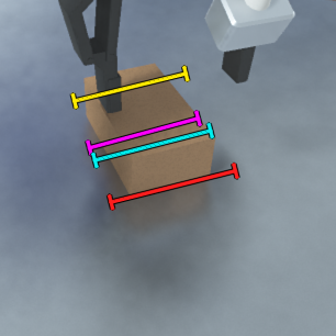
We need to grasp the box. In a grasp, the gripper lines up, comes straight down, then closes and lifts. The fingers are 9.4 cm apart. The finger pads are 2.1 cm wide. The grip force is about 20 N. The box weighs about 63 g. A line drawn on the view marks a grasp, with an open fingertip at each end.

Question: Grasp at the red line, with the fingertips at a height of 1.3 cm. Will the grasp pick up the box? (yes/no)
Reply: no
